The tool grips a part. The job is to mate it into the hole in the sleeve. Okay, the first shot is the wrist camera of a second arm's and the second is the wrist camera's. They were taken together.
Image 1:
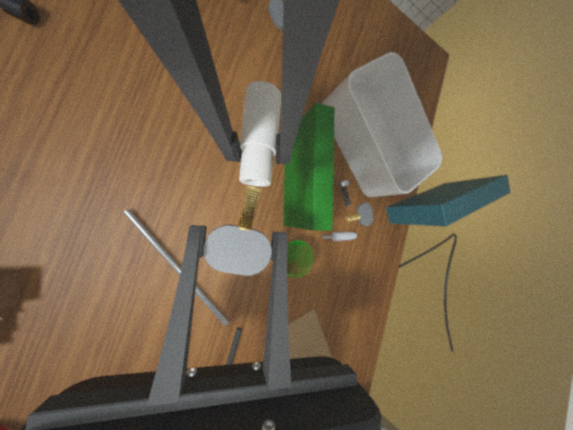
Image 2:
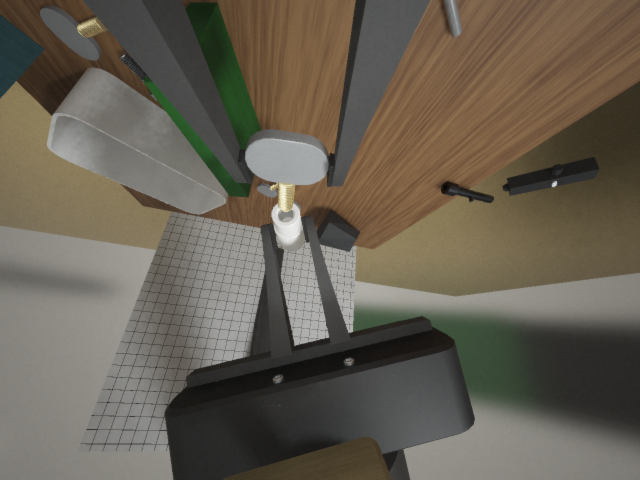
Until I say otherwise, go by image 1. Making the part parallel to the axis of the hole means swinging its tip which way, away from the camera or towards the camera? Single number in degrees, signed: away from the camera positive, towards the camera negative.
8

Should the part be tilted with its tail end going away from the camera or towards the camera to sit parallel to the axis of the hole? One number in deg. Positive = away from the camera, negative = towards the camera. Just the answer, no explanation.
-8

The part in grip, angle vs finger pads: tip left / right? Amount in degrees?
8 deg right

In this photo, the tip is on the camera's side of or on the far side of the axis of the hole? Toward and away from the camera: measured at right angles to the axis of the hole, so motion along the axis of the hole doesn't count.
far side

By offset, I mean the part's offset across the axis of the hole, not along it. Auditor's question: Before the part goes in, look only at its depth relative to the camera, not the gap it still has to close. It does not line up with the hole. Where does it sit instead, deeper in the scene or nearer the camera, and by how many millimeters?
Deeper in the scene, 3.6 mm

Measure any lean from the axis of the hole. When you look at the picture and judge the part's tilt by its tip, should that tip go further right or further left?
The tip should go further left.

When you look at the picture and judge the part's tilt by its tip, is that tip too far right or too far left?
The tip is too far right.
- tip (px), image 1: (254, 188)
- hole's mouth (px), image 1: (255, 182)
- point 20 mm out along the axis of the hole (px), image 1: (251, 224)
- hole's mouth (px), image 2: (285, 213)
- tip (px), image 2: (285, 205)
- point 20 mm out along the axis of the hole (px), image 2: (280, 194)
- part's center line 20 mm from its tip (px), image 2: (286, 180)
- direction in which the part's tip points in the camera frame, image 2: [-0.17, 0.43, 0.89]
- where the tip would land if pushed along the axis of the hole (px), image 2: (285, 207)
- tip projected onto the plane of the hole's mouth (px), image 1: (254, 184)
